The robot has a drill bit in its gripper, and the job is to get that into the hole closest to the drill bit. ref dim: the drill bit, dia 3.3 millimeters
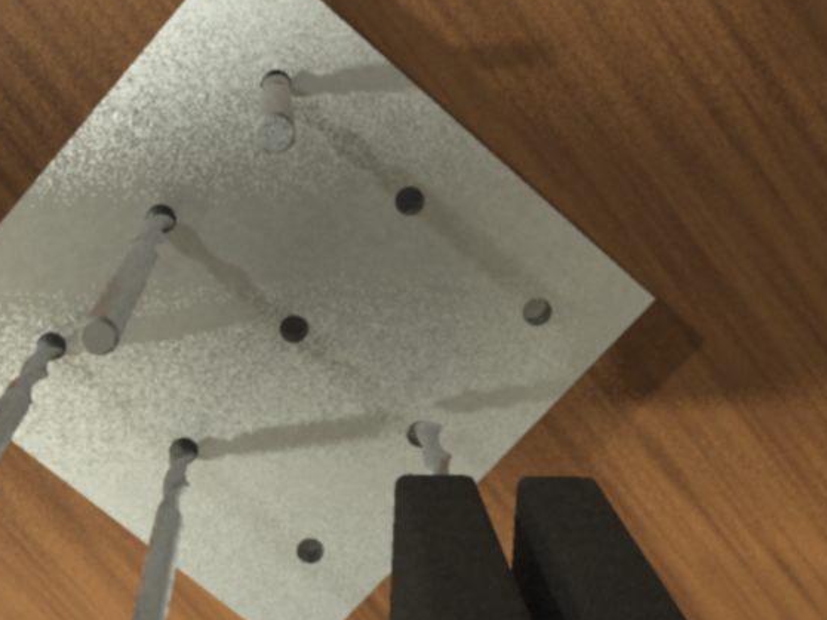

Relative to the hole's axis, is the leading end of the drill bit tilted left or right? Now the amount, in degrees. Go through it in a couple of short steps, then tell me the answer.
Leading end at [428, 427]
10 mm back along its center line: [439, 462]
If it were straight, that would be at [440, 463]
The difference has a component of 1.6 px left
At about 8.99 px/mm, that's 1.6 / 8.99 = 0.2 mm
Its back end leans asin(0.2 / 10) = 1° that way, so its leading end points right
So: Right, 1°

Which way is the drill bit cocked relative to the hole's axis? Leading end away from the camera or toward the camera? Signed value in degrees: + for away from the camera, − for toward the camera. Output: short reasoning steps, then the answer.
If it were straight, the drill bit would be seen about 25° from end-on
It's seen about 24° from end-on
Its back end leans 25 - 24 = 1° toward the camera, so its leading end points away from the camera
So: 1

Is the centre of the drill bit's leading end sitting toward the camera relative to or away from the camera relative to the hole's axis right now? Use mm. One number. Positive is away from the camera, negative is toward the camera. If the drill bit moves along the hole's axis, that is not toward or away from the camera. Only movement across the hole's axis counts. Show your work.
Leading end at [428, 427], hole at [421, 434]
Gap along the axis ≈ 6.1 mm
Pushed straight in, it lands at [421, 407]
Its miss has a component of 25.2 px toward the camera
Scale that way ≈ 7.37 px/mm
Offset = 25.2 / 7.37 = 3.4 mm
So: -3.4

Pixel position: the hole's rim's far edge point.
[425, 446]

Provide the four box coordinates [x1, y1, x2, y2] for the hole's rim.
[406, 420, 435, 447]

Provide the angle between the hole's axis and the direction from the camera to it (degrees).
25°

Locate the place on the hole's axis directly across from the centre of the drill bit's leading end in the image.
[427, 455]
